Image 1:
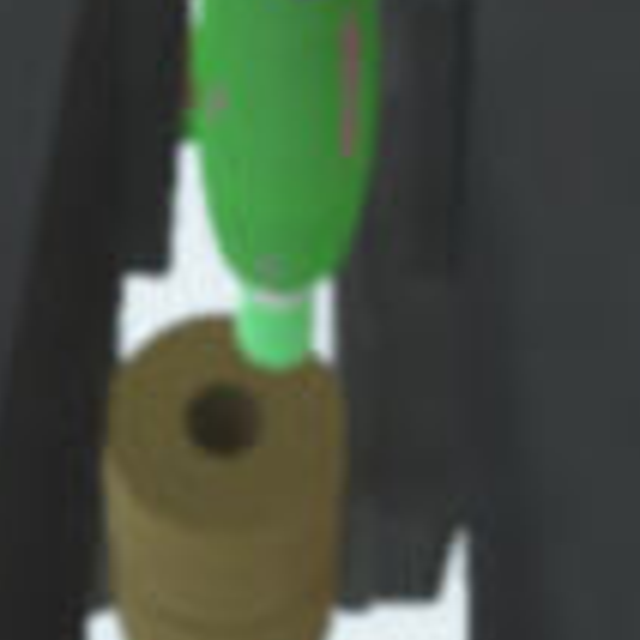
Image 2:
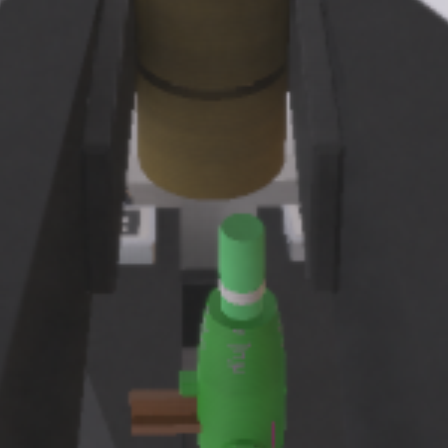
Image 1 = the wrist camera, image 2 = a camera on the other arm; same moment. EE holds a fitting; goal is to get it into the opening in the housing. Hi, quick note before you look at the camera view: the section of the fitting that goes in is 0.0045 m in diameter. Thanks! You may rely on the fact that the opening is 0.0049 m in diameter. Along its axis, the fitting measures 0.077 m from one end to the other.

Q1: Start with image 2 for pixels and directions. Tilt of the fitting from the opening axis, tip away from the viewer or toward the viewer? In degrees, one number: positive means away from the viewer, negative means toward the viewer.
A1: -1.0
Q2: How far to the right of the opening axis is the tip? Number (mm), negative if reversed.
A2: +3
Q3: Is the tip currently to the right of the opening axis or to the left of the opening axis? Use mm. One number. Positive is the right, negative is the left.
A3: +3
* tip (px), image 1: x=277, y=333
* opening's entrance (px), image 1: x=224, y=419
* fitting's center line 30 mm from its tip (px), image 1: x=286, y=29
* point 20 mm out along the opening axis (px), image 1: x=223, y=233
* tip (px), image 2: x=242, y=227
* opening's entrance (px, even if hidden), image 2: x=211, y=153
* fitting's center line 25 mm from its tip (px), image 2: x=241, y=404
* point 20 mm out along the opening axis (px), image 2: x=211, y=307
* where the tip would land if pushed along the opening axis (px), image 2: x=243, y=156
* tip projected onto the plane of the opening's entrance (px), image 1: x=276, y=411
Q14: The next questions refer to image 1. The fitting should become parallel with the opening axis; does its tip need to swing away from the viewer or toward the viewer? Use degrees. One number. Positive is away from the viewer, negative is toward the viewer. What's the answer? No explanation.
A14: -1.0
